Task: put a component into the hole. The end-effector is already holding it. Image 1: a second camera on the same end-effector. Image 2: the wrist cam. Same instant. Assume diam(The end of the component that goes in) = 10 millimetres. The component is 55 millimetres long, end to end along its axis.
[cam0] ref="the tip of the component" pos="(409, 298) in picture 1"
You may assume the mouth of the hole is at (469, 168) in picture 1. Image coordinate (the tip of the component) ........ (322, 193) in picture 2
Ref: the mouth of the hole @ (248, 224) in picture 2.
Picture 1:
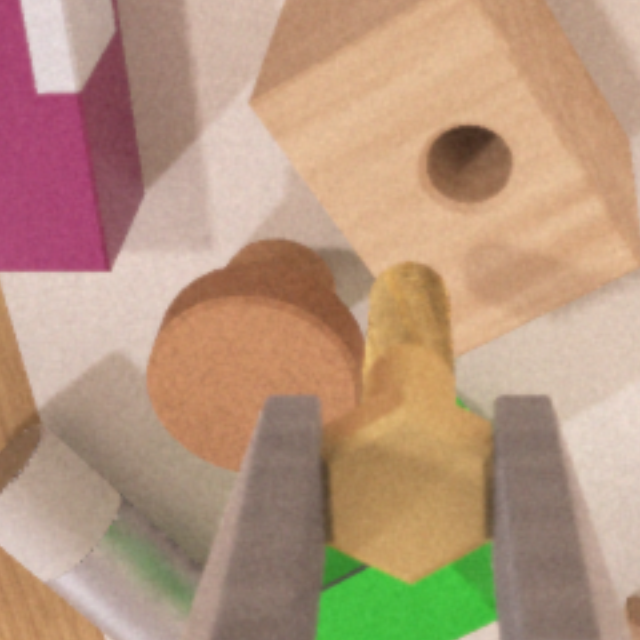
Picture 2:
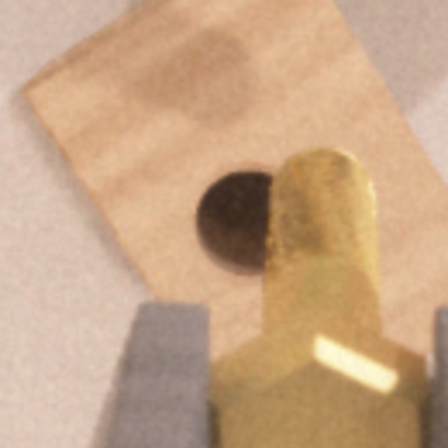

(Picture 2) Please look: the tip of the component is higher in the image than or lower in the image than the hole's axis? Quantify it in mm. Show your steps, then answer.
Leading end at (322, 193), hole at (248, 224)
Gap along the axis ≈ 22.6 mm
Pushed straight in, it lands at (310, 164)
Its miss has a component of 60.5 px up in the image
Scale that way ≈ 9.36 px/mm
Offset = 60.5 / 9.36 = 6.5 mm
So: higher, 6.5 mm

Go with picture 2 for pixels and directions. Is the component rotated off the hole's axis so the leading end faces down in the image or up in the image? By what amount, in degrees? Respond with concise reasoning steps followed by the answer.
Leading end at (322, 193)
50 mm back along its center line: (320, 428)
If it were straight, that would be at (364, 290)
The difference has a component of 141.2 px down in the image
At about 13.73 px/mm, that's 141.2 / 13.73 = 10.3 mm
Its tail end leans asin(10.3 / 50) = 12° that way, so its leading end points up in the image
So: up, 12°

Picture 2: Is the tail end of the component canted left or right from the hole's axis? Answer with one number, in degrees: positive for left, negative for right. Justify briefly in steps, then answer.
Leading end at (322, 193)
50 mm back along its center line: (320, 428)
If it were straight, that would be at (364, 290)
The difference has a component of 41.8 px left
At about 14.03 px/mm, that's 41.8 / 14.03 = 3.0 mm
Its tail end leans asin(3.0 / 50) = 3° that way, so its leading end points right
So: 3

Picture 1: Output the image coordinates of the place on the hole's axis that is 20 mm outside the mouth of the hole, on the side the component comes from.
(464, 242)

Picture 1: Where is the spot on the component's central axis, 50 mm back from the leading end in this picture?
(408, 477)

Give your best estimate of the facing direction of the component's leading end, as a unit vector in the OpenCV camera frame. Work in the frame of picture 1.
[0.02, -0.38, 0.93]

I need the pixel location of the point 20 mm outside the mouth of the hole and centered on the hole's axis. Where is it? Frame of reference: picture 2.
(253, 256)

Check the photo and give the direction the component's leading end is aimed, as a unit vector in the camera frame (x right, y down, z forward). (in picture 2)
[0.02, -0.38, 0.93]

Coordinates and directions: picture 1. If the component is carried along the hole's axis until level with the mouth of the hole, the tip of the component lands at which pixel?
(420, 211)
